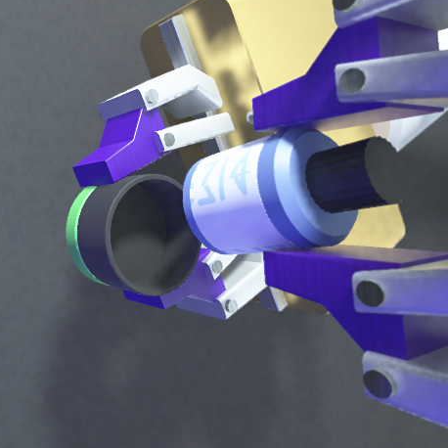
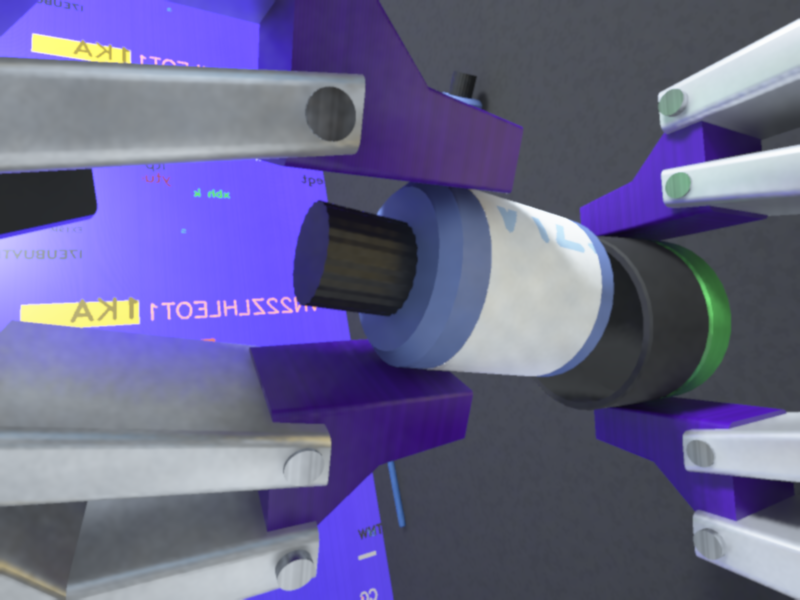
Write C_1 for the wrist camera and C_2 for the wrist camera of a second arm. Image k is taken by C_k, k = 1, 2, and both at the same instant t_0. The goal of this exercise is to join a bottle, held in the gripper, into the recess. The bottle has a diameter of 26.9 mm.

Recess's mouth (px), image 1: (157, 234)
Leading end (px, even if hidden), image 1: (215, 206)
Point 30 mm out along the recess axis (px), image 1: (238, 240)
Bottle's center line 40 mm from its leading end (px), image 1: (366, 173)
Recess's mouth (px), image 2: (570, 322)
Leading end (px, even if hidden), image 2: (551, 298)
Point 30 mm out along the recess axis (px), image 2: (449, 327)
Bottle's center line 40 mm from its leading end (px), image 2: (335, 258)
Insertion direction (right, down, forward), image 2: [0.89, -0.01, 0.45]
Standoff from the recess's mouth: 15.6 mm
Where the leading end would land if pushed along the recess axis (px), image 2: (612, 297)
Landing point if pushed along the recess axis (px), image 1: (177, 206)
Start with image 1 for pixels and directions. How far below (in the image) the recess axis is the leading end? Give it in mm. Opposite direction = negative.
-8.6
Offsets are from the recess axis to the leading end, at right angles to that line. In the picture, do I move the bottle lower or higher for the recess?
Move it lower in the picture.
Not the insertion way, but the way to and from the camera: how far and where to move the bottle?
7.5 mm closer to the camera
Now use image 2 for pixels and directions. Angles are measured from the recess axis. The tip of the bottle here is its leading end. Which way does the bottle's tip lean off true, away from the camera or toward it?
Away
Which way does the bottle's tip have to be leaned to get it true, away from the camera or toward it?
Toward
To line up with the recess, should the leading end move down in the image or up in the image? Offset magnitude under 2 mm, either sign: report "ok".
Down
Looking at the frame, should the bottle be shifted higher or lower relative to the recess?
Lower
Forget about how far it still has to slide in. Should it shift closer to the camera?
No
